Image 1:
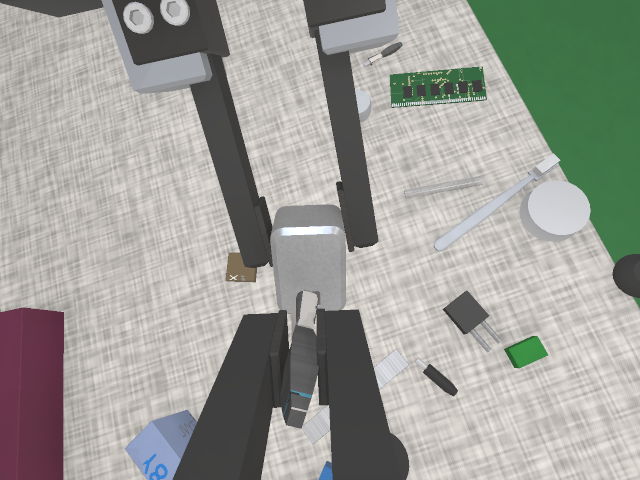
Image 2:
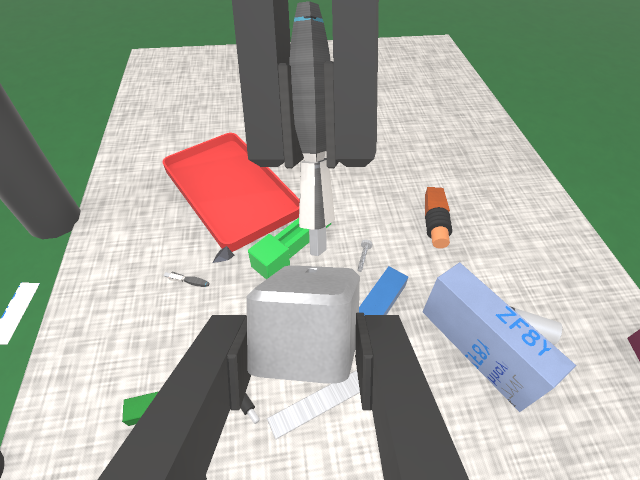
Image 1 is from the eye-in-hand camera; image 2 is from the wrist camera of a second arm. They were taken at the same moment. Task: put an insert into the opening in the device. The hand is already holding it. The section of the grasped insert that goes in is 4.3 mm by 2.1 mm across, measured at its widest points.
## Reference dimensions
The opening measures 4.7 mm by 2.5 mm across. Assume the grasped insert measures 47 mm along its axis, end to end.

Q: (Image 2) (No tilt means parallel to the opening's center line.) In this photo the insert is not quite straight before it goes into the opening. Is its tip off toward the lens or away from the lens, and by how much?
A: Away from the lens, 13.7°
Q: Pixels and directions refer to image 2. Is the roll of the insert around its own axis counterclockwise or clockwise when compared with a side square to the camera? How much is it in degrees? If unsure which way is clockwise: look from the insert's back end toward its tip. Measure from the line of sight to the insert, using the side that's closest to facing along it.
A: Clockwise, 29.4 deg
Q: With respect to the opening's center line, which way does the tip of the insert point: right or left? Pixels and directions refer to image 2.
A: Right
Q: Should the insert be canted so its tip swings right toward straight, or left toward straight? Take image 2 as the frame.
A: Left
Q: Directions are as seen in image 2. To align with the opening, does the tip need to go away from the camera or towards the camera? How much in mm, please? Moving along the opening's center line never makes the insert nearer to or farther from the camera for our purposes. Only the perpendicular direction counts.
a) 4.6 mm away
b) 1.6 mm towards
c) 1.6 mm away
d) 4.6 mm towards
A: a
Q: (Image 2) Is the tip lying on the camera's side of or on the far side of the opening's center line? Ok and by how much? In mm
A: Camera's side, 4.6 mm
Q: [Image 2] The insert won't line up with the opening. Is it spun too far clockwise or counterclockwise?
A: It's spun 18.3° too far clockwise.
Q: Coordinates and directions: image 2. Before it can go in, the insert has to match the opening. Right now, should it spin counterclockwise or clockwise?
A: counterclockwise
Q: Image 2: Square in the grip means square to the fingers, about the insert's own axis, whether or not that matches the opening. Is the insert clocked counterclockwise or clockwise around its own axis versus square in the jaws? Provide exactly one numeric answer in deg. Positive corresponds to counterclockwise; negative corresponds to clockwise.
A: -18.3
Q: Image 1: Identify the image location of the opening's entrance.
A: (315, 298)
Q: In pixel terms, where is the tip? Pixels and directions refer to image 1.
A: (305, 297)
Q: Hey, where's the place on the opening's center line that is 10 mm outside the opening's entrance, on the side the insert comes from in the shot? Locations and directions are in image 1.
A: (315, 322)
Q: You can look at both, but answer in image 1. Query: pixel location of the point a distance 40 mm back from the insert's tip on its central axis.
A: (298, 388)
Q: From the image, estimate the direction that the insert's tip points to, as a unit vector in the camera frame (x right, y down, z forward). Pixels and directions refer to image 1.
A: [-0.02, -0.24, 0.97]
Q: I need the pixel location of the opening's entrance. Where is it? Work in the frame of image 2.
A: (311, 270)
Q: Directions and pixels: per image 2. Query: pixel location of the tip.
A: (318, 252)
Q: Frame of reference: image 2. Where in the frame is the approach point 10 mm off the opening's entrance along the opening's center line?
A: (311, 227)
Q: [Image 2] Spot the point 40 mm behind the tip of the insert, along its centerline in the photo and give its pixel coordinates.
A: (310, 49)
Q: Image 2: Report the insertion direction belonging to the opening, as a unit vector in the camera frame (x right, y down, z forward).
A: [-0.01, 0.99, 0.13]
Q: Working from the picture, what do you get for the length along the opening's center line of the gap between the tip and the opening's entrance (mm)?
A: 5.0 mm
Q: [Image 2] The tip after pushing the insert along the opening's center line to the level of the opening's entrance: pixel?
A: (318, 274)
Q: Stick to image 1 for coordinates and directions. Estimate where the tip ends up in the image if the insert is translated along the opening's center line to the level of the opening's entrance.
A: (306, 286)
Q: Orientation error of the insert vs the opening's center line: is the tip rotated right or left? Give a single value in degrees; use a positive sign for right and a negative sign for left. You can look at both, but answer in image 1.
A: 0.5
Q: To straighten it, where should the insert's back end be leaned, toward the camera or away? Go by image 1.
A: It should be leaned away from the camera.
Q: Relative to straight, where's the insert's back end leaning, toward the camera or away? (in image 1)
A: It's leaning toward the camera.
